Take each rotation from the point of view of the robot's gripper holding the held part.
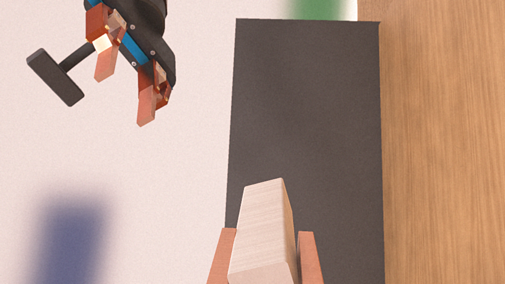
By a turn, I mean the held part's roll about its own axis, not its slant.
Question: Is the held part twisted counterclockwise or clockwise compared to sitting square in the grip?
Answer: Counterclockwise
